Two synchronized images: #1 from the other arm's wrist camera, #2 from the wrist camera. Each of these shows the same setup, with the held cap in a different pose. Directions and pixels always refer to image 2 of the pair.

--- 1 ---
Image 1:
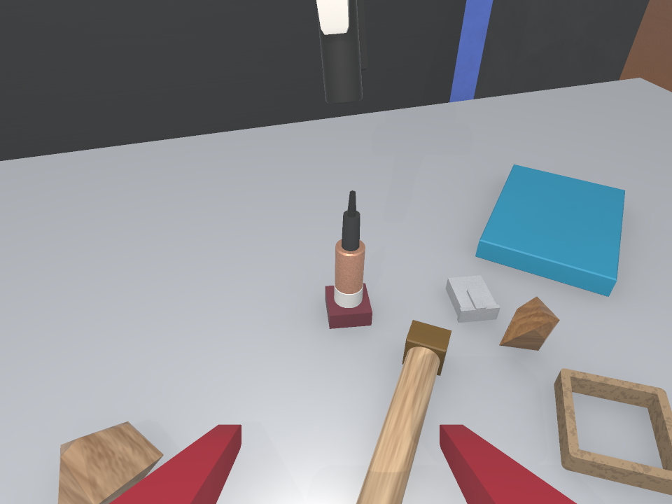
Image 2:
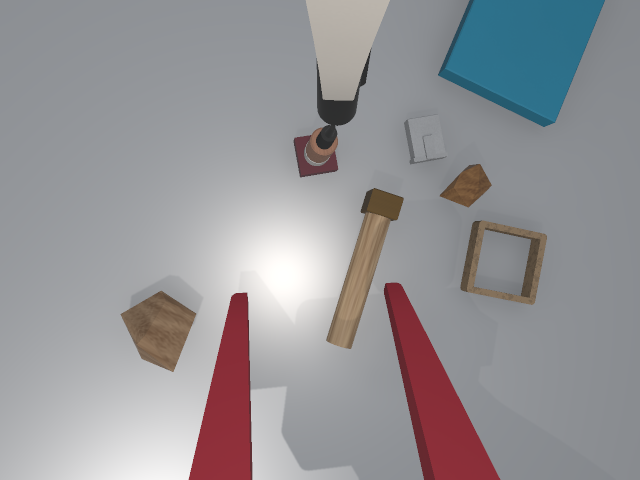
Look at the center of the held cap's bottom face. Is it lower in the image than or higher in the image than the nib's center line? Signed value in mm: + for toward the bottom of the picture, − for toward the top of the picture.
2.4
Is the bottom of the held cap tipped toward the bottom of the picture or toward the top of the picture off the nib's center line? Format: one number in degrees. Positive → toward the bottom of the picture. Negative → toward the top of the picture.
13.2
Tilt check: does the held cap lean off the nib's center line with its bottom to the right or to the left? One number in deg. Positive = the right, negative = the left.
6.5
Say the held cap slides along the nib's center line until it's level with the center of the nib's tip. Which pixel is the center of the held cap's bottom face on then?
(322, 133)
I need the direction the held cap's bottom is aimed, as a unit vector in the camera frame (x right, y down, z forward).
[0.00, 0.23, 0.97]
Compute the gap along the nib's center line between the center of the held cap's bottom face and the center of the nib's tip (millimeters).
34.8 mm

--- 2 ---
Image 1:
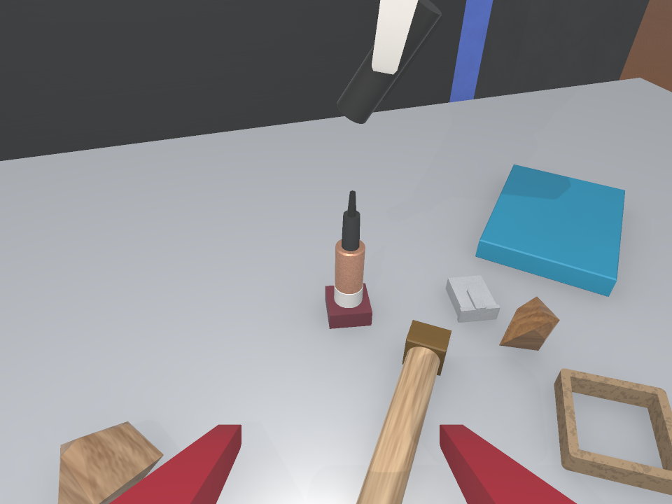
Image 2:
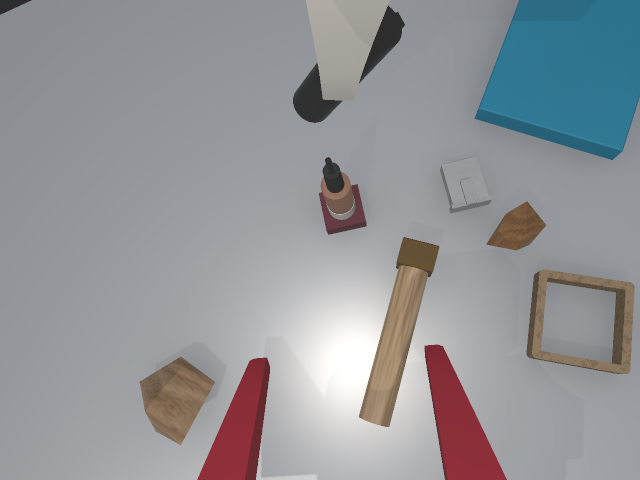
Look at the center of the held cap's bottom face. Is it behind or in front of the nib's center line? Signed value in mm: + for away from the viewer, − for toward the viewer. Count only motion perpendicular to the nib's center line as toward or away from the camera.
6.3
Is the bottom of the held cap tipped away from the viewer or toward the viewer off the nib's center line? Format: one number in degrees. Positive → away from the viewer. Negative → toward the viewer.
10.0
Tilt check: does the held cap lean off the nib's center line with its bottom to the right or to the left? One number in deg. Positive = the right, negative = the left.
-28.7
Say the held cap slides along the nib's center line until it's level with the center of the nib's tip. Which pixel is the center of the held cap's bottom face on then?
(322, 143)
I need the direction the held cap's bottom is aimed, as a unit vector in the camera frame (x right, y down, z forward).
[-0.39, 0.20, 0.90]
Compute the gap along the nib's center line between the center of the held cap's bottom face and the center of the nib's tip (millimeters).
27.1 mm

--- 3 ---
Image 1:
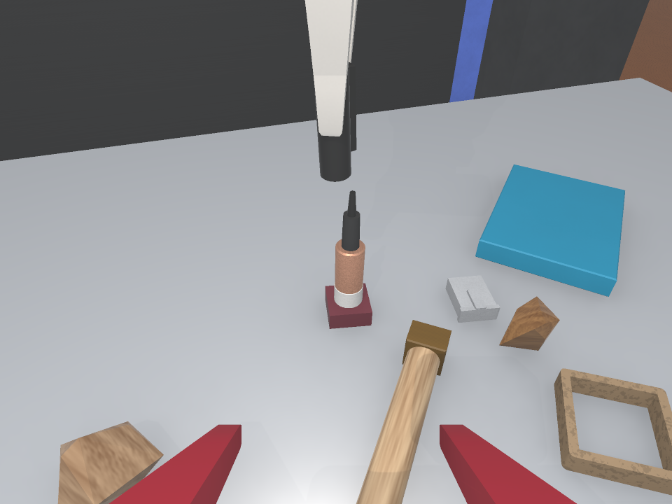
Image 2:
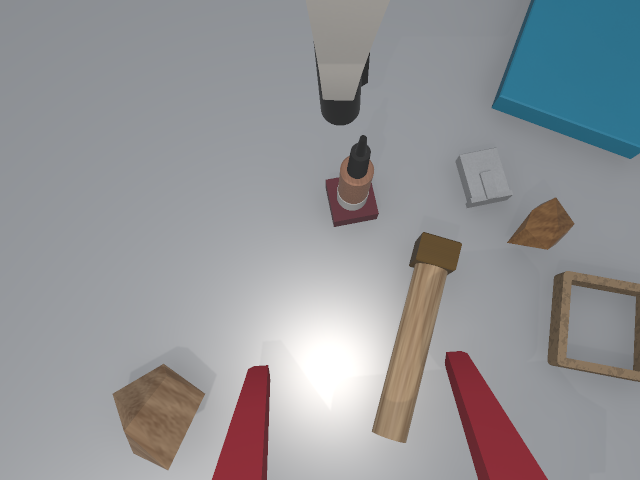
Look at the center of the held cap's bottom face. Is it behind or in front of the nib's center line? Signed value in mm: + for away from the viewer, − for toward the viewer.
7.7
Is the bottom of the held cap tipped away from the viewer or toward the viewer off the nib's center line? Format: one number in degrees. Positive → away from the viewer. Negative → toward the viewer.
0.4
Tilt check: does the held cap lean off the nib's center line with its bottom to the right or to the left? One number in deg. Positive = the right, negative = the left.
3.0
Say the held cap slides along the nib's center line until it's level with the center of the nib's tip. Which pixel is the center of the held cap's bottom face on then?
(340, 111)
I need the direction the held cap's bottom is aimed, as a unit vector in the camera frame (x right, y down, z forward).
[0.05, 0.23, 0.97]
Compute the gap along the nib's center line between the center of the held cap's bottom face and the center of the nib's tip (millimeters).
1.9 mm
